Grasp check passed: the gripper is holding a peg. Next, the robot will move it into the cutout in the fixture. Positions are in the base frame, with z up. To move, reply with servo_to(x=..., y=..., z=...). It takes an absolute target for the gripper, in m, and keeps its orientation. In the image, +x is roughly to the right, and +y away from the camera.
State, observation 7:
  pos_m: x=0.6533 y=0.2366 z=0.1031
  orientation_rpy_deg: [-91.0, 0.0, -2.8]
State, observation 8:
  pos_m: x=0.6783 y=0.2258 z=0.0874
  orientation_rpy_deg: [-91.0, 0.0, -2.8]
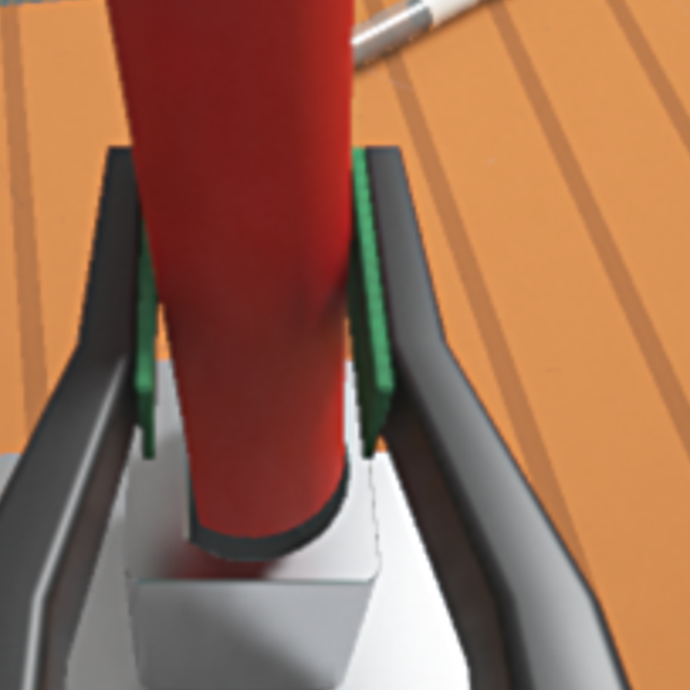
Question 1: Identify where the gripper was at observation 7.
x=0.6533 y=0.2366 z=0.1031

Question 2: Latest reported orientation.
[-91.0, 0.0, -2.8]

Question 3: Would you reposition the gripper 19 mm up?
servo_to(x=0.6783, y=0.2258, z=0.1064)
